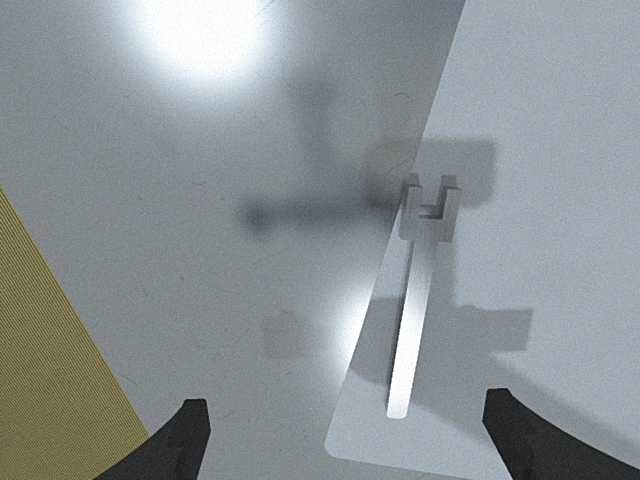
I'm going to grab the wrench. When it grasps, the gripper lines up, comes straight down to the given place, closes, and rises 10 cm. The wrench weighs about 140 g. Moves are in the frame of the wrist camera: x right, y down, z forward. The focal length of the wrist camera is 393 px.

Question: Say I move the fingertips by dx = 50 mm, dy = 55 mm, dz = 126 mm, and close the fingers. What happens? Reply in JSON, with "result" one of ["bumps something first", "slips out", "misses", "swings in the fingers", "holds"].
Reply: {"result": "holds"}

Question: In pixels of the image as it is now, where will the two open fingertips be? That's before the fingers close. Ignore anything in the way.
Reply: (335, 414) and (481, 408)

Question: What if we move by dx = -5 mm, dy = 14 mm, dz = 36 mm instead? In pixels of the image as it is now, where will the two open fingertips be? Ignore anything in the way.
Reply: (220, 411) and (439, 404)

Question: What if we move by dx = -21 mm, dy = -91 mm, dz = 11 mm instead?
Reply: (163, 167) and (418, 160)

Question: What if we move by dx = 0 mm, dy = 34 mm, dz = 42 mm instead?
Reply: (234, 449) and (446, 441)

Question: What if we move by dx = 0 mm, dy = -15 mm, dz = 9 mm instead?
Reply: (215, 366) and (474, 357)
